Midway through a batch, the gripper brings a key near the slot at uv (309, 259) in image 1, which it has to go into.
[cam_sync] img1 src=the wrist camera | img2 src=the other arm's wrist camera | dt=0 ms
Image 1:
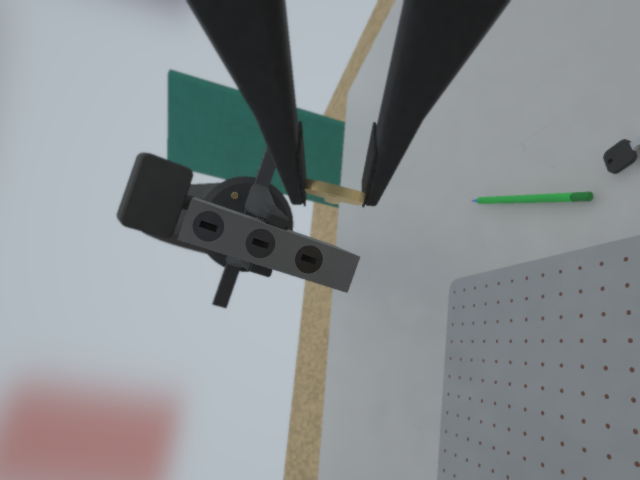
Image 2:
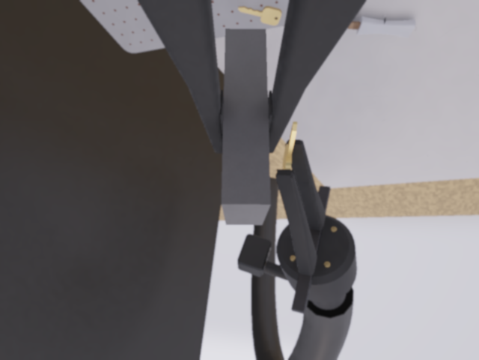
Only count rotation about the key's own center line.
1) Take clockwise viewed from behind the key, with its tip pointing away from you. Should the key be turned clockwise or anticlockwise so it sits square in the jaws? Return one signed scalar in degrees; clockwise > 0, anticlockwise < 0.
-13
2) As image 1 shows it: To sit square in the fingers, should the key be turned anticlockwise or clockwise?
anticlockwise
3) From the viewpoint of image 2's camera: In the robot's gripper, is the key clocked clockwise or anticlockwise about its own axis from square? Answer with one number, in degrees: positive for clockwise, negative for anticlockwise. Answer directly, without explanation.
-13
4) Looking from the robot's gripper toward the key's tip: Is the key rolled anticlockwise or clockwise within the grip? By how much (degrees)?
clockwise, 13 degrees
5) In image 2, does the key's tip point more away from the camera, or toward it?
toward
